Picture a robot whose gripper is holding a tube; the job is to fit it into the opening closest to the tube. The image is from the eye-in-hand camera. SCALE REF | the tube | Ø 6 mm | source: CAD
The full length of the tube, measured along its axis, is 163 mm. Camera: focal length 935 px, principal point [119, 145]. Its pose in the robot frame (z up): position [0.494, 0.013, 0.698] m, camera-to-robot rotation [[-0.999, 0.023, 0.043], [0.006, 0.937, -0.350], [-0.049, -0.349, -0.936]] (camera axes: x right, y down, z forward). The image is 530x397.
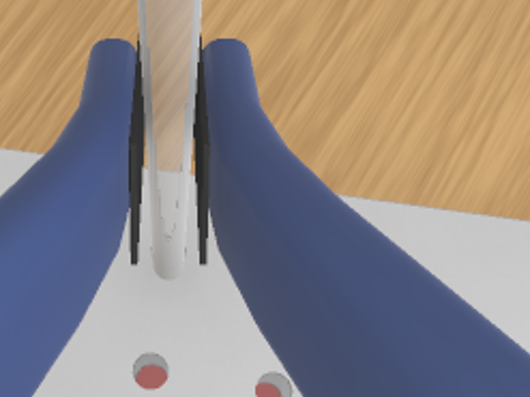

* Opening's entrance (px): [168, 252]
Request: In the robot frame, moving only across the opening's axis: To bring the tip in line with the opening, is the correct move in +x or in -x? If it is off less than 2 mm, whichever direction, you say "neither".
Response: neither
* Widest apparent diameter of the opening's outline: 35 px
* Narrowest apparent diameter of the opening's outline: 34 px
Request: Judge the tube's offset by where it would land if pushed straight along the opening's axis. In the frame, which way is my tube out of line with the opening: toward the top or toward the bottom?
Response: bottom
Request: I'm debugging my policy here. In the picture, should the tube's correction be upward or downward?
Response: Upward
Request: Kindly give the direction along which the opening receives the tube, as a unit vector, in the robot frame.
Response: [0.00, 0.00, -1.00]
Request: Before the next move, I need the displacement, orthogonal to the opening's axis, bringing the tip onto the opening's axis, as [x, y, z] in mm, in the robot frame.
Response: [0.0, -2.7, 0.0]
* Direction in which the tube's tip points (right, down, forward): [0.05, 0.35, 0.94]
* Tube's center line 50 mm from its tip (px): [168, 189]
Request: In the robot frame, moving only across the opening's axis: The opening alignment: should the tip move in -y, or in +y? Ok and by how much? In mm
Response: -y, 2.7 mm
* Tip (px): [168, 265]
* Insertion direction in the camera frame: [0.05, 0.35, 0.94]
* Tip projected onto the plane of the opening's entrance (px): [168, 265]
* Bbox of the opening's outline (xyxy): [150, 235, 185, 269]
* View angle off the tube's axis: 13.1°
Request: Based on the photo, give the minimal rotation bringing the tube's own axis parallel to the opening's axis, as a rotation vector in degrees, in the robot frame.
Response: [0, 0, 0]
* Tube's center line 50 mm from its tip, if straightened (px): [168, 189]
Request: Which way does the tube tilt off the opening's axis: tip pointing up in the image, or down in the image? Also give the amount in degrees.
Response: 0.0°
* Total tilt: 0.0°
